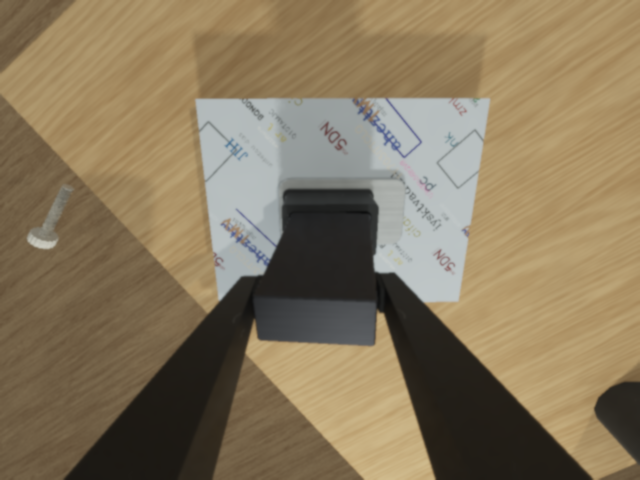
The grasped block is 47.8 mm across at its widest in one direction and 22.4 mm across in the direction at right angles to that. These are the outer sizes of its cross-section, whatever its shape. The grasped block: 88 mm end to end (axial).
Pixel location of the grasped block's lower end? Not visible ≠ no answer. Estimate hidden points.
(330, 229)
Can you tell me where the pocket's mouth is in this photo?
(330, 231)
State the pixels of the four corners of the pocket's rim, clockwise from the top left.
(288, 211), (371, 211), (369, 249), (290, 250)
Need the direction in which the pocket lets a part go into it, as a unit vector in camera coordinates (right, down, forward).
[-0.01, -0.35, 0.94]
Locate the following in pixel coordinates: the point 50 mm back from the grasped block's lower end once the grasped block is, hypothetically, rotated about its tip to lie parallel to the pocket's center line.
(334, 263)
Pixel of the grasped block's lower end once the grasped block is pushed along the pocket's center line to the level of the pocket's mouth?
(329, 227)
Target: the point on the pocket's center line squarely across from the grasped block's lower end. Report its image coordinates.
(330, 233)
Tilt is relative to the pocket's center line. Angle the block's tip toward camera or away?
away
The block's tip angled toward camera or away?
toward
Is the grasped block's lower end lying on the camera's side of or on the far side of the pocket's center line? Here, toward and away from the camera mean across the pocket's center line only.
camera's side
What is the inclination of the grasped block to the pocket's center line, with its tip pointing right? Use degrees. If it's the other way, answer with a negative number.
7
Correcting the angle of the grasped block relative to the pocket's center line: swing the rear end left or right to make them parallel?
right
